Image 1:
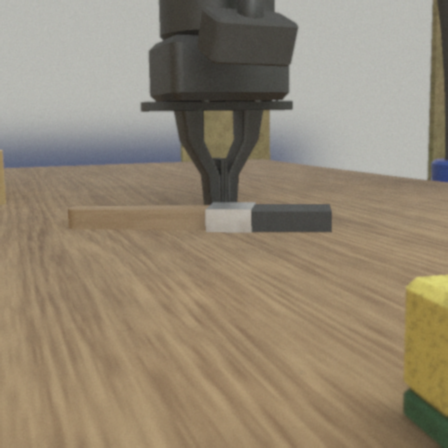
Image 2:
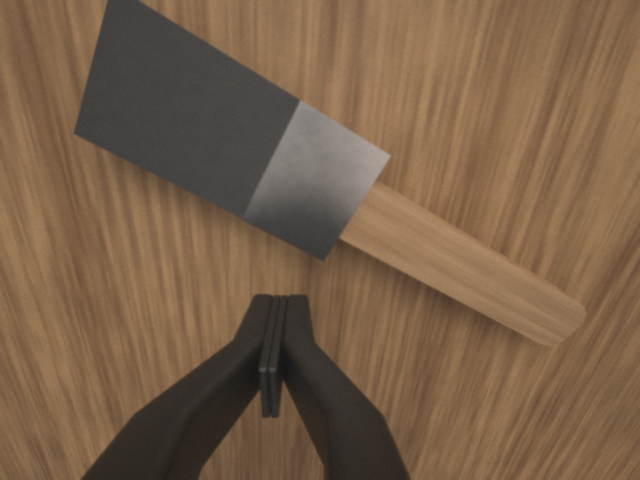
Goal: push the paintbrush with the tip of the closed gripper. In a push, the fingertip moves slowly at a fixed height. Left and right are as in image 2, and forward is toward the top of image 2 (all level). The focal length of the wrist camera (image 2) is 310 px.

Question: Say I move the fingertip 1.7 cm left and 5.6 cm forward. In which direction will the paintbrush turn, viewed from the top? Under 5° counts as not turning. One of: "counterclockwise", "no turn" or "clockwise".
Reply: clockwise
